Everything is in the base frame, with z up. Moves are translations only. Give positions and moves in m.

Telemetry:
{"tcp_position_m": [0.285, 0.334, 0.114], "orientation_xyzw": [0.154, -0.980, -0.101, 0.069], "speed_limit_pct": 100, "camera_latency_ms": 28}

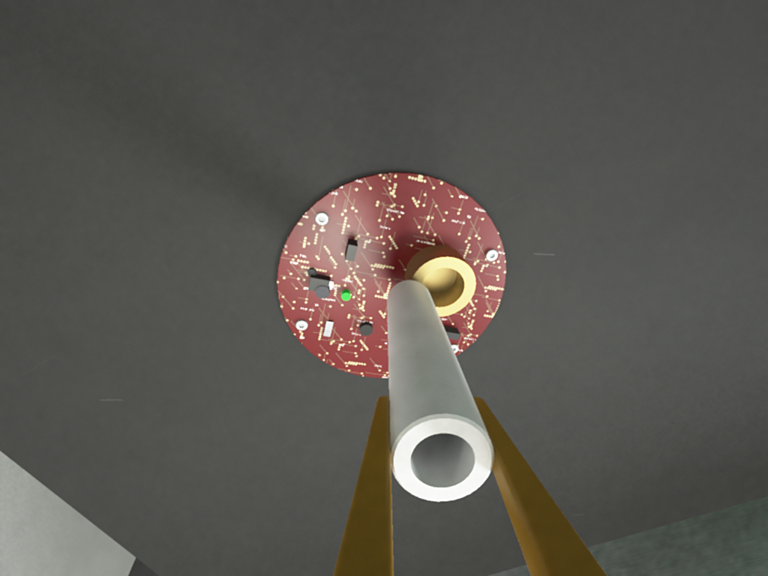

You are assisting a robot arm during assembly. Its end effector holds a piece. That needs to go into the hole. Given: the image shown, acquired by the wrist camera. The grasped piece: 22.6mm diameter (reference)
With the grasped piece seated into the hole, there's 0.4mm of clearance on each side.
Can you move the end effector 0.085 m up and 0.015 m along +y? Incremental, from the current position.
[0.000, 0.015, 0.085]
